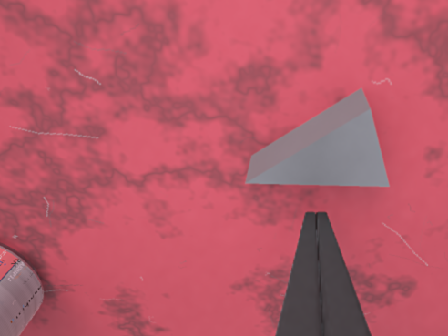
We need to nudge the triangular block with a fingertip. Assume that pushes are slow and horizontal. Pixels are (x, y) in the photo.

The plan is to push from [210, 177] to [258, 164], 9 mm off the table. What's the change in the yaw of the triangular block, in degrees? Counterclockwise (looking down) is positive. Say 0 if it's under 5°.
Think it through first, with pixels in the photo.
In the photo, it goes mostly right.
The center of mass is at [331, 147].
The push's line passes through the center of mass.
Pushing right, through the center of mass, slides it with almost no turn.
Answer: 0
